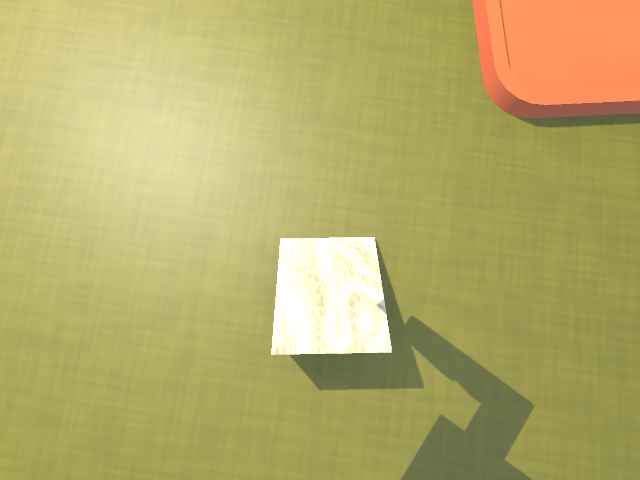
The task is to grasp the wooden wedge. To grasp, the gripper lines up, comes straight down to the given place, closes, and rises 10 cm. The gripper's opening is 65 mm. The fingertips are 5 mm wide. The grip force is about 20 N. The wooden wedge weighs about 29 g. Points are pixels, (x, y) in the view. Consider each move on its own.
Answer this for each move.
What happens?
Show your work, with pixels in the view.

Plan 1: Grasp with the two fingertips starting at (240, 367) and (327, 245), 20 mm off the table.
Way in: clear.
The fingers overlap it by 10 mm from their tips.
They meet a corner or a slope.
That's too steep for friction to hold.
Answer: It slips out of the fingers as they lift.

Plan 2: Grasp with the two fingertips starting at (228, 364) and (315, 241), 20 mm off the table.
Way in: clear.
The fingers overlap it by 4 mm from their tips.
They meet a corner or a slope.
That's too steep for friction to hold.
Answer: It slips out of the fingers as they lift.
